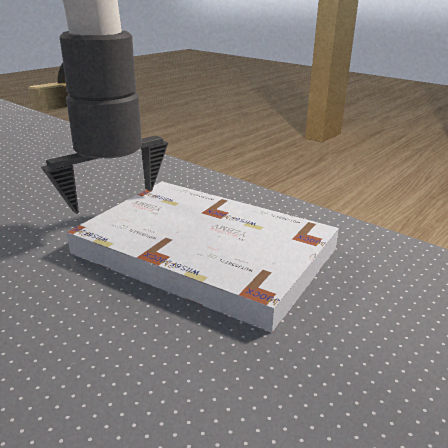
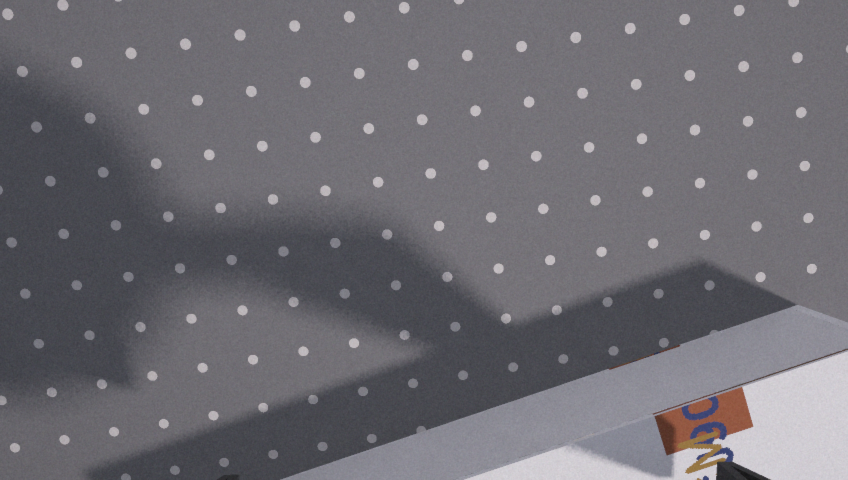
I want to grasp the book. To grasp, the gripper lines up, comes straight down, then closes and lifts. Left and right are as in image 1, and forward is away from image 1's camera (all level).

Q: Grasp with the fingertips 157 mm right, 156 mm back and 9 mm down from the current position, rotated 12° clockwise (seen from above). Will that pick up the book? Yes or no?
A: No
